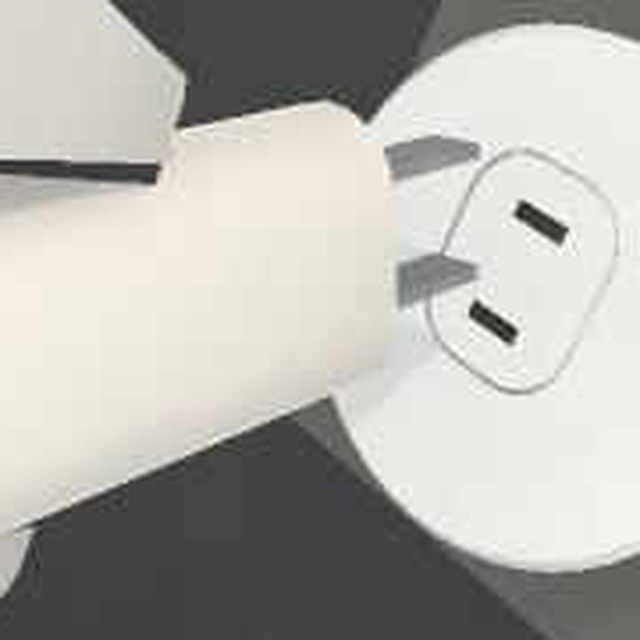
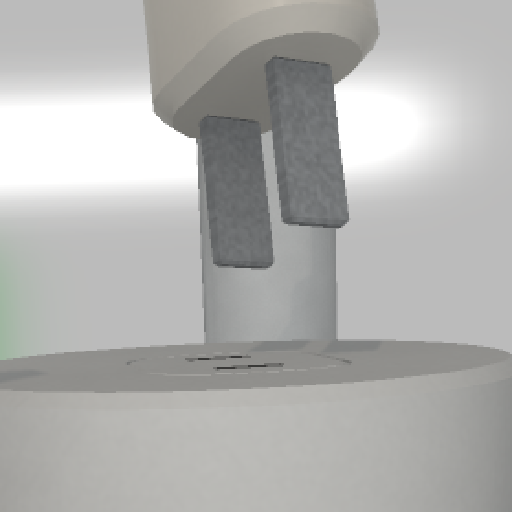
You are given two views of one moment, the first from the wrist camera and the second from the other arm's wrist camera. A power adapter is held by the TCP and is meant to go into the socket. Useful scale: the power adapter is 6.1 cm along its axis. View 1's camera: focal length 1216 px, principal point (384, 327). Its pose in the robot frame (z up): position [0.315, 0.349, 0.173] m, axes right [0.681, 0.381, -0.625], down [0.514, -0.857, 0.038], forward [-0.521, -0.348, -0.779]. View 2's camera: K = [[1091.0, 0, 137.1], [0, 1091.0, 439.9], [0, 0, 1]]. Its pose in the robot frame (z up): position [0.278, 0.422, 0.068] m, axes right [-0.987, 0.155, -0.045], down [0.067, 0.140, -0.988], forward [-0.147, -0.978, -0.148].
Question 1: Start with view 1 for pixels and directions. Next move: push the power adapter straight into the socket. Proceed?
No. Swing the power adapter's rear end 14° toward the top of the picture and 7° toward the viewer, pivoting on its leading end. Turn it 17° clockwise, as seen from its rear end. Shift the power adapter 6.9 mm toward the bottom of the picture. Then guide it straight in.
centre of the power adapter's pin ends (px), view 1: (458, 206)
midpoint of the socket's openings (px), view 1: (516, 273)
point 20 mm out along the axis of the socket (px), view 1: (405, 274)
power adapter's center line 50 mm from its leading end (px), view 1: (20, 344)
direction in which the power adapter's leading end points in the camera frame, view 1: [0.71, -0.28, 0.65]
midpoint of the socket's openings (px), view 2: (233, 362)
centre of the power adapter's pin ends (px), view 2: (278, 247)
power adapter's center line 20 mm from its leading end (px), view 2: (257, 49)
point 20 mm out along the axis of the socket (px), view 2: (226, 160)
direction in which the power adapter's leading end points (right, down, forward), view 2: [0.09, 0.99, -0.13]
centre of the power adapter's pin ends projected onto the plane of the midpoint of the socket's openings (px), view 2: (281, 364)
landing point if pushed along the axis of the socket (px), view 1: (517, 210)
